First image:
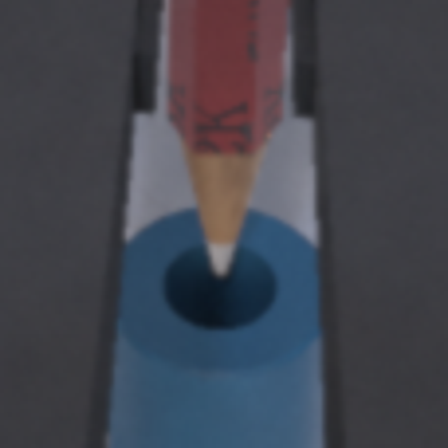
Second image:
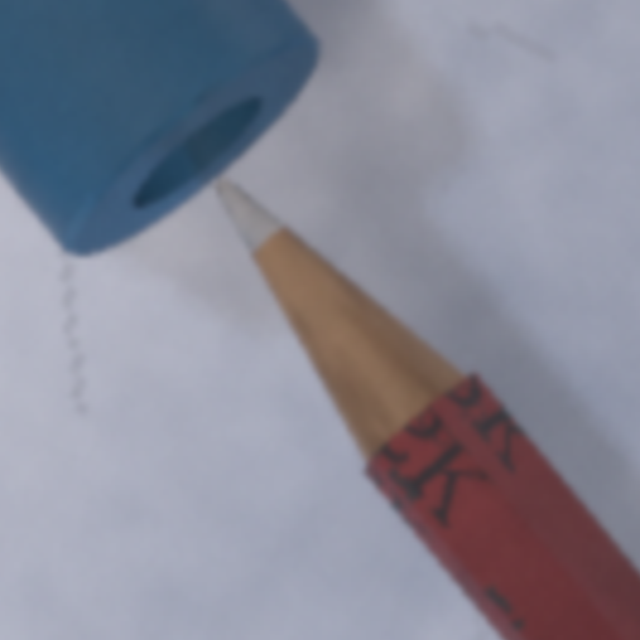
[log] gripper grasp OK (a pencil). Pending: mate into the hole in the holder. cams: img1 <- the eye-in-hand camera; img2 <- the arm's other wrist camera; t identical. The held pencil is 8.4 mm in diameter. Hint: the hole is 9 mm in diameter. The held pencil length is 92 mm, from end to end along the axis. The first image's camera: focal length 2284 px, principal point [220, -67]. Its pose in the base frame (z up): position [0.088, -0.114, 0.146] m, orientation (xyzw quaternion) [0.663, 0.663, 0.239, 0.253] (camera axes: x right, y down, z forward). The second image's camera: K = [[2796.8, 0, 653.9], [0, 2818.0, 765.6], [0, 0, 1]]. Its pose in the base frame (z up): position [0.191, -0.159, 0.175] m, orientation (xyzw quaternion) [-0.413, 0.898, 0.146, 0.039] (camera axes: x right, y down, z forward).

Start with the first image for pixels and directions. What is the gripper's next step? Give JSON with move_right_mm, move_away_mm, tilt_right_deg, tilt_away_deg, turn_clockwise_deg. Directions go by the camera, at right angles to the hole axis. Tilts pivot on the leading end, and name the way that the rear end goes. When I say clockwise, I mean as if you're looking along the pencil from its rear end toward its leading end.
{"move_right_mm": -0.1, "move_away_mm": 0.0, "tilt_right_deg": 0, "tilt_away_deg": 0, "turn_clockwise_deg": 0}
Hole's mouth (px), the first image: [219, 285]
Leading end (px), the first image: [220, 269]
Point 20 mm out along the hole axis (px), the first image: [224, 103]
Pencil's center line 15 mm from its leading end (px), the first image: [224, 133]
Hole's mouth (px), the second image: [197, 153]
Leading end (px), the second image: [219, 181]
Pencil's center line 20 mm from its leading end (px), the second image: [460, 472]
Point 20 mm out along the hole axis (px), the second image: [438, 445]
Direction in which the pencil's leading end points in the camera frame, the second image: [-0.64, -0.77, -0.06]
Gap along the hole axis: 2 mm
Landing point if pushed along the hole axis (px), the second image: [196, 153]
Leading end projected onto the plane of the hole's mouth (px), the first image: [220, 285]
